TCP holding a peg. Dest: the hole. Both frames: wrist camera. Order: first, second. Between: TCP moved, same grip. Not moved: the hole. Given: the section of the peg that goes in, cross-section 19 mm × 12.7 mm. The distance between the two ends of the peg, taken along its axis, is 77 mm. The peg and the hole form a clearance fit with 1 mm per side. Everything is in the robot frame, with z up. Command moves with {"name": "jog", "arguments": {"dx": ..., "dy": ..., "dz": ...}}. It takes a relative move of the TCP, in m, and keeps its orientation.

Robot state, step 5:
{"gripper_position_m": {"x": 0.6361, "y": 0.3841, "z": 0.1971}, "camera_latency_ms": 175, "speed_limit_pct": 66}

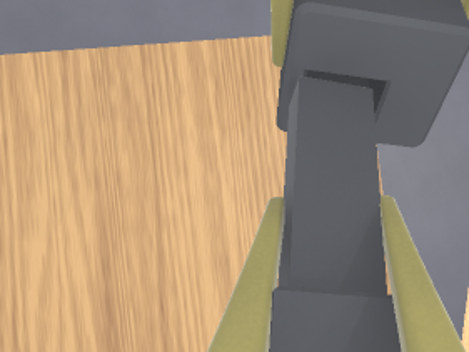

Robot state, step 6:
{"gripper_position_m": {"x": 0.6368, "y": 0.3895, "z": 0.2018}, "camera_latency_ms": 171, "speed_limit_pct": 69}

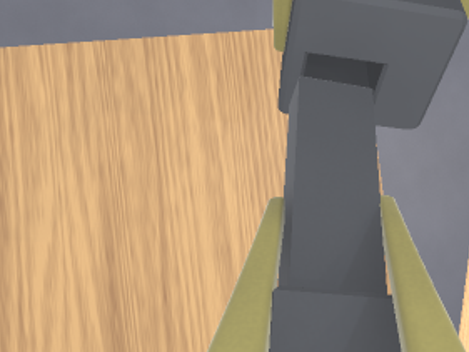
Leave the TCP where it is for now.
{"name": "jog", "arguments": {"dx": 0.0000, "dy": 0.0000, "dz": 0.0000}}

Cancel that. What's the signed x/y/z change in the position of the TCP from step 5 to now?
{"x": 0.0007, "y": 0.0054, "z": 0.0047}
